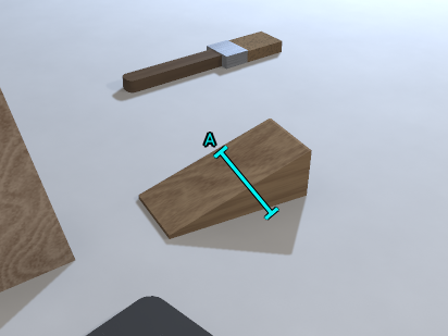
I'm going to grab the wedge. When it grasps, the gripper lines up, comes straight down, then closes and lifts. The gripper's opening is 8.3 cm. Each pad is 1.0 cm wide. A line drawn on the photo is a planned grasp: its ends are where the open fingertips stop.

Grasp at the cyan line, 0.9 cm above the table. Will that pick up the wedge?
Yes
